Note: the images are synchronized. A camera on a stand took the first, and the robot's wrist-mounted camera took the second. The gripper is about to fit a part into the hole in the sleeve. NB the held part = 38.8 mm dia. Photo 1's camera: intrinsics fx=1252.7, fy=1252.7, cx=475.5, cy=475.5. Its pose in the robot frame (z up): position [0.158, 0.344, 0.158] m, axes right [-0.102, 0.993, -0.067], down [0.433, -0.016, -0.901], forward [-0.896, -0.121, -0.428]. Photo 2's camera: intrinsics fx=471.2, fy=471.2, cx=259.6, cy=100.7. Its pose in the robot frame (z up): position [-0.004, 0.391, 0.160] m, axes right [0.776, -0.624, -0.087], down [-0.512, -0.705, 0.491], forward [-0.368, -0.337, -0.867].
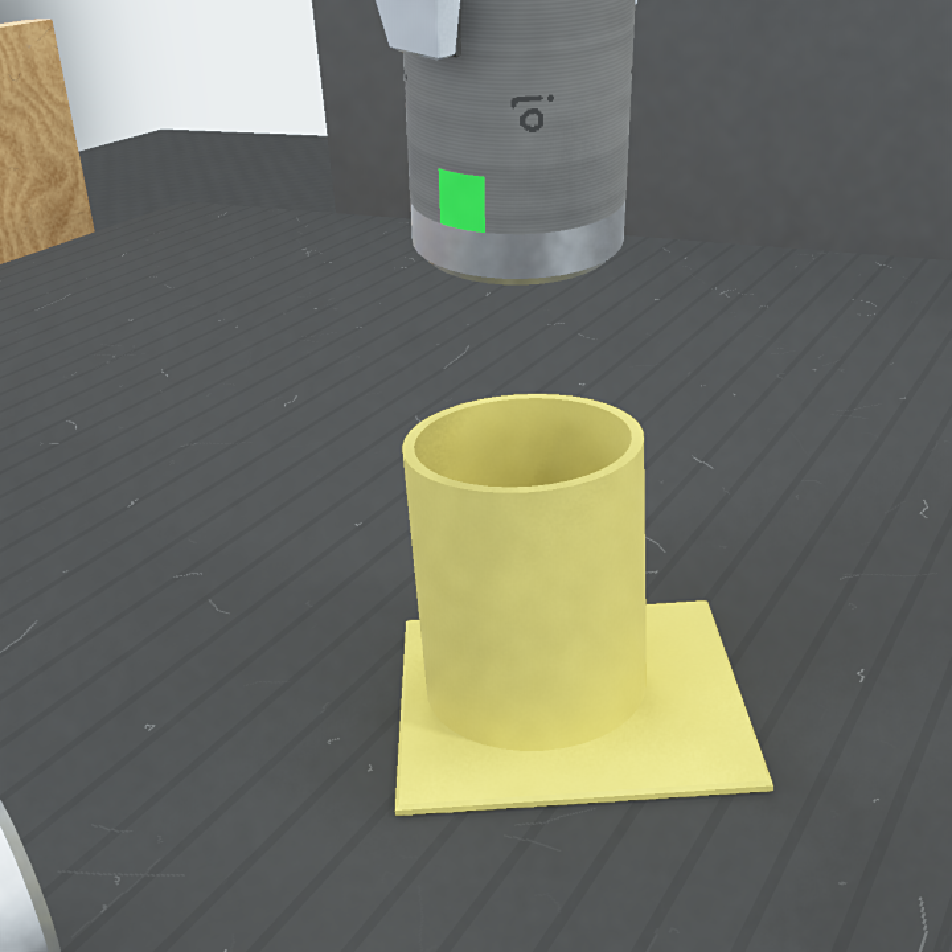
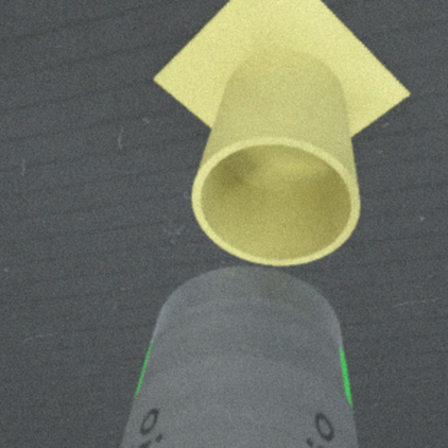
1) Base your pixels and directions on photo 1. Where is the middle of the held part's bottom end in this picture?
[517, 246]
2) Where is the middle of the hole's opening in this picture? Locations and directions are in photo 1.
[522, 439]
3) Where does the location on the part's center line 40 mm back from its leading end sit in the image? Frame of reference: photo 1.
[517, 21]
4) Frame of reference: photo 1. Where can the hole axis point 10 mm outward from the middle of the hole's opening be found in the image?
[519, 391]
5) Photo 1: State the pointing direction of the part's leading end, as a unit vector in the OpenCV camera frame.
[0.02, 0.84, 0.54]
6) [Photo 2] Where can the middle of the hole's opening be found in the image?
[274, 206]
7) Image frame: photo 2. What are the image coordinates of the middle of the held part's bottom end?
[248, 330]
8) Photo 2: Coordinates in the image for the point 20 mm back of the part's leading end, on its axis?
[242, 426]
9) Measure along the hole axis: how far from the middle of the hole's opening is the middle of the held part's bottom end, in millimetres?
37 mm
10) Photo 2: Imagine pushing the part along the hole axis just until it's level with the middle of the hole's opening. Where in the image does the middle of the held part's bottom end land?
[263, 210]
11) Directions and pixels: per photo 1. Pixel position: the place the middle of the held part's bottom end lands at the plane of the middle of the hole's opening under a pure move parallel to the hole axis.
[527, 431]
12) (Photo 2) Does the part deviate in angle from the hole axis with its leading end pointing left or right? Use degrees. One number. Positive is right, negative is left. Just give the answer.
-2.6
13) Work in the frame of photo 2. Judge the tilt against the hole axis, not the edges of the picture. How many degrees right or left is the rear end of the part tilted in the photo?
2.6° right.
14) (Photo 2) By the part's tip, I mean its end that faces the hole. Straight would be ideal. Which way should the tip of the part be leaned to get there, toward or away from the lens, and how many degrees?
Toward the lens, 7.1°
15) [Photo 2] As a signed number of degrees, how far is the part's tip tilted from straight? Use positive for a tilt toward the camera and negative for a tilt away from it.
-7.1°
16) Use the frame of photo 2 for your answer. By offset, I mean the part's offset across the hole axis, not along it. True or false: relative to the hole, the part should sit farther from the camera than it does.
False
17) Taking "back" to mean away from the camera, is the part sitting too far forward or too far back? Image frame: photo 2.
too far back
